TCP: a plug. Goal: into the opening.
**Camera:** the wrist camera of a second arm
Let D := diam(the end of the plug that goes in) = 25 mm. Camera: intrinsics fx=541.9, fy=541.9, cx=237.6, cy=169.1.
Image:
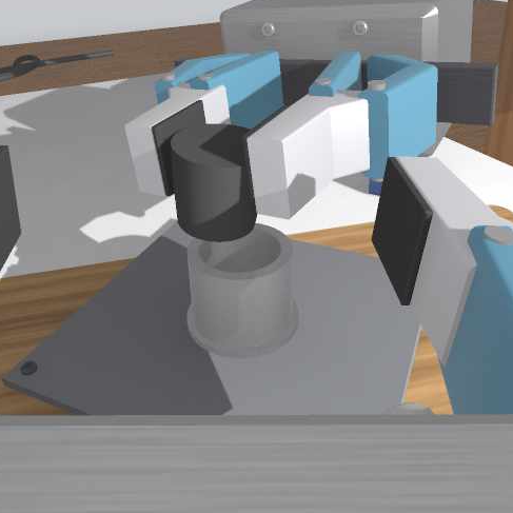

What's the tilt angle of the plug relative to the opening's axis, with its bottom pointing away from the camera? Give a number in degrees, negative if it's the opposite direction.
4
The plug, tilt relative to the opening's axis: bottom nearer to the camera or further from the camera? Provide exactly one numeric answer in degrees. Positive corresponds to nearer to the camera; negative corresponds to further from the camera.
-4
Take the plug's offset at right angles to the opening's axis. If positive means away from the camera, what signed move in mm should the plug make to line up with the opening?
+7.8 mm
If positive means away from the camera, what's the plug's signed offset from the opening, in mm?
-7.8 mm
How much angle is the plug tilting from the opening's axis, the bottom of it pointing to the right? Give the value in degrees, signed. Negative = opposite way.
-6
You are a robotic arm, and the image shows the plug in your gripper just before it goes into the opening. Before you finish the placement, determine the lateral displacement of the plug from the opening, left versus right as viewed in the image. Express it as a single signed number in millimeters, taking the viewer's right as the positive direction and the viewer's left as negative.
-6.4 mm
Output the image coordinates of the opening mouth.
[239, 248]
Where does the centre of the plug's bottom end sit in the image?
[216, 219]
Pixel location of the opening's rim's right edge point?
[280, 246]
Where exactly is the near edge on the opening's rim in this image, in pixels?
[241, 272]
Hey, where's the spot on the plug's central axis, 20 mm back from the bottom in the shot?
[220, 156]
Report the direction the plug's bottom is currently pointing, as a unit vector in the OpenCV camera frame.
[-0.07, 0.88, 0.47]
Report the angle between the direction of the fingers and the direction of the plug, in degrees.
87°
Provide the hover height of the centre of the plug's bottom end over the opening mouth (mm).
15.3 mm
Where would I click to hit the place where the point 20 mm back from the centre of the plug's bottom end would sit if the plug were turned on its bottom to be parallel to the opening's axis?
[212, 154]
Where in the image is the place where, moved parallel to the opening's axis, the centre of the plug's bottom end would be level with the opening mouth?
[219, 263]
